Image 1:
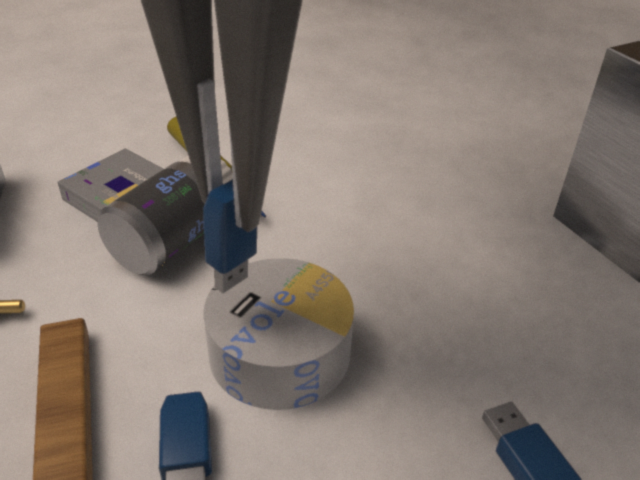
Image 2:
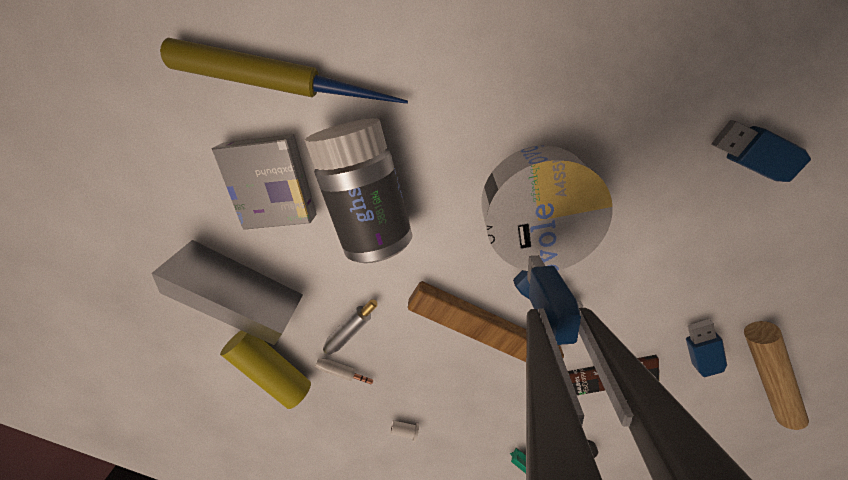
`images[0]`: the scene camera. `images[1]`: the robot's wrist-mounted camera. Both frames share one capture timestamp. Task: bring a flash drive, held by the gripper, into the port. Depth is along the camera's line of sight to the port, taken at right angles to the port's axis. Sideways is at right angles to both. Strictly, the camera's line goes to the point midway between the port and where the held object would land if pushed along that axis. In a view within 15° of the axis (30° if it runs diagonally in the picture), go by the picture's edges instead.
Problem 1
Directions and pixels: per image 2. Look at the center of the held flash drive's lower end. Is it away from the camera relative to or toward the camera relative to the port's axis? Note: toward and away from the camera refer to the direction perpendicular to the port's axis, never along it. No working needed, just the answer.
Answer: away
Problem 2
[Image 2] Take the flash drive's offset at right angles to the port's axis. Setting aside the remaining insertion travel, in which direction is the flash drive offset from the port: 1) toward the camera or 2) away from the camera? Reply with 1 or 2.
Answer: 2
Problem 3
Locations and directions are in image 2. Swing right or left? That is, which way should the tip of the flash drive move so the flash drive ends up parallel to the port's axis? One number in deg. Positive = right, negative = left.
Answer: 4.1
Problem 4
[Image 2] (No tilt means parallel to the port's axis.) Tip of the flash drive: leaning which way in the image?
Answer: Left
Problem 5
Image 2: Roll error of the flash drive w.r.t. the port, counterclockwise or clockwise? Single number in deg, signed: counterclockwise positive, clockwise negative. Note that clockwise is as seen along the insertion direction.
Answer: -9.6
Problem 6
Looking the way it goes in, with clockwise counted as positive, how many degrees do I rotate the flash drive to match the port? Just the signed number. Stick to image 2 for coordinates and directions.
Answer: -9.6
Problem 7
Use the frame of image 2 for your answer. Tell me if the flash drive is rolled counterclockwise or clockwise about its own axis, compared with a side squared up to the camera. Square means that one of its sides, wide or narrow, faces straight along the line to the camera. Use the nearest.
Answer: clockwise
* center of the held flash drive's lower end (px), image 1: (231, 282)
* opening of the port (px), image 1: (245, 304)
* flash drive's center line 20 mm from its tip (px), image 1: (231, 239)
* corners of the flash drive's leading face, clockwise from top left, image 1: (214, 287), (239, 270), (248, 277), (222, 294)
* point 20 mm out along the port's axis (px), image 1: (243, 264)
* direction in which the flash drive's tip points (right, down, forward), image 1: [-0.09, 0.75, 0.66]
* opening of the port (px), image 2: (524, 236)
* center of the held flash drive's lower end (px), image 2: (533, 267)
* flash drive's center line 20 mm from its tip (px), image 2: (548, 294)
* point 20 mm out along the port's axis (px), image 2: (533, 258)
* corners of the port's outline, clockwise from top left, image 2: (517, 225), (528, 223), (531, 246), (520, 248)
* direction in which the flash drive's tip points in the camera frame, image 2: [-0.03, -0.46, 0.89]
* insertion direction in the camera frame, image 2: [0.04, -0.47, 0.88]
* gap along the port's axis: 16.4 mm
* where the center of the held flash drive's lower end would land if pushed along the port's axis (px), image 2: (525, 248)
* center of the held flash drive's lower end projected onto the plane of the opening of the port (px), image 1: (234, 315)
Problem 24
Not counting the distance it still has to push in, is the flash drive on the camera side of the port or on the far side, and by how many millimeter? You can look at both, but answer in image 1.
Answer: On the camera side, 4.8 mm.
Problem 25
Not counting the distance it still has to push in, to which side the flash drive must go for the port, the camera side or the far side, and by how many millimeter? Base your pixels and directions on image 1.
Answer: To the far side, 4.8 mm.
